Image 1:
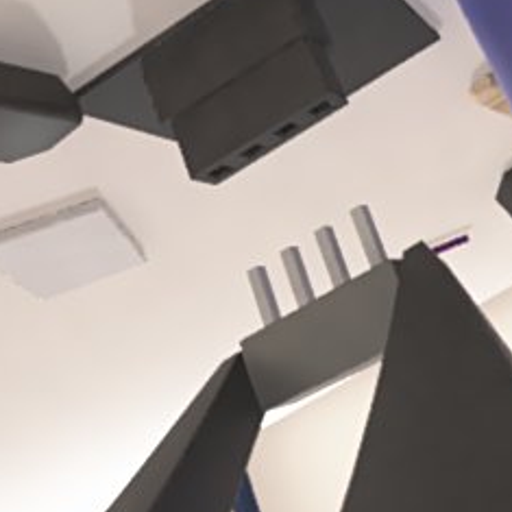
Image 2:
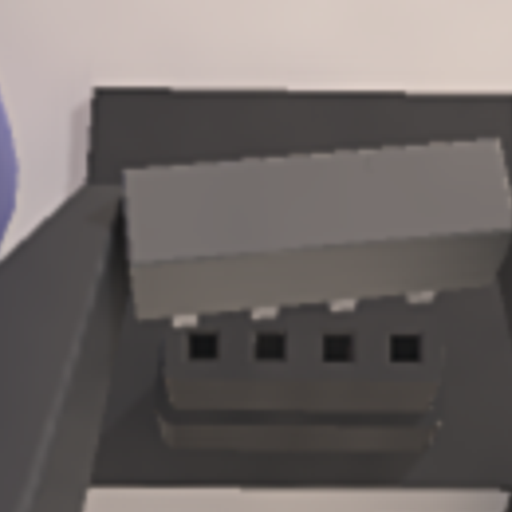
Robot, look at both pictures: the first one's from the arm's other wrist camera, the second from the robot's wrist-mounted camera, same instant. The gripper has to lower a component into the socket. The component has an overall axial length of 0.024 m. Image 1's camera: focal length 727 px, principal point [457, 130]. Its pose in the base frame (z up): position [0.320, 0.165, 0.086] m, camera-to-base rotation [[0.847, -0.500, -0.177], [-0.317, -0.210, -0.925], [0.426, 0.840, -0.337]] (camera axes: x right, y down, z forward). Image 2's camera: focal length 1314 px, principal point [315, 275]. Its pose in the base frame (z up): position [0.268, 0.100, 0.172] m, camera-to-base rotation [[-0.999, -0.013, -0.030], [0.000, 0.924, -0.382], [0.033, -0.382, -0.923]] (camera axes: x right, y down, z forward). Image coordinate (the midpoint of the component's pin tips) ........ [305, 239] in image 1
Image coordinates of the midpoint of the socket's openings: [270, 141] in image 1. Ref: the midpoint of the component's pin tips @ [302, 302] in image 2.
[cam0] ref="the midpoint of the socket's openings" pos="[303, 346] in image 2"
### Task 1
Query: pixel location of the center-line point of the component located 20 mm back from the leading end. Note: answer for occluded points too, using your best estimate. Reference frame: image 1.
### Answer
[344, 348]
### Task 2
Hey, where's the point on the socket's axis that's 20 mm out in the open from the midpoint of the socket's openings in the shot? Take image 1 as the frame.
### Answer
[307, 234]
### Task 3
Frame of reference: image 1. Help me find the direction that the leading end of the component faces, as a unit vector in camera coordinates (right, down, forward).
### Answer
[-0.39, -0.86, 0.33]
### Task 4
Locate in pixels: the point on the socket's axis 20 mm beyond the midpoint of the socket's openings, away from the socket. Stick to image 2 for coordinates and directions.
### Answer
[308, 282]
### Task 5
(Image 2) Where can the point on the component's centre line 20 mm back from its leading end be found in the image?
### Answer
[316, 220]
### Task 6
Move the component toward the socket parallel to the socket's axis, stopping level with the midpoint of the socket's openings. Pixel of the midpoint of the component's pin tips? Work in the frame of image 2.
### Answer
[297, 369]
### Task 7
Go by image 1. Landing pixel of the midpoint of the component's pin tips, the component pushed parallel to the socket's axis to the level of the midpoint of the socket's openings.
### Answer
[264, 136]
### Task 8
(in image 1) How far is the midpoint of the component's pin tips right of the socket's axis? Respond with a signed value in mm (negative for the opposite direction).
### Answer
-0.6
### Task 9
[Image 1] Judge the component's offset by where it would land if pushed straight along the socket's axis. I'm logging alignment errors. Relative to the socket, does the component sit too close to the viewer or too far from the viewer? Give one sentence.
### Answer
It sits too close to the viewer.
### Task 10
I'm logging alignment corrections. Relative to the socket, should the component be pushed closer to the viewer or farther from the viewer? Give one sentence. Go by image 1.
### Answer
It should be pushed farther from the viewer.
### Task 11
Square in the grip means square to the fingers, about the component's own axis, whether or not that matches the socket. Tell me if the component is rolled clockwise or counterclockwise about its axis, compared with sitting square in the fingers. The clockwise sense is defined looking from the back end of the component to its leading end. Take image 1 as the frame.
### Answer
counterclockwise
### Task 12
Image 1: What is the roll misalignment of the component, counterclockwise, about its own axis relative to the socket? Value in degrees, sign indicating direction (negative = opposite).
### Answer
8
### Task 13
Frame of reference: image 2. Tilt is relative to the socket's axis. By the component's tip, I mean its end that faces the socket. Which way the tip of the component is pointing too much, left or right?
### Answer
It points too much to the left.
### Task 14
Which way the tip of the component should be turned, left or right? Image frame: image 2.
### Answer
It should be turned to the right.
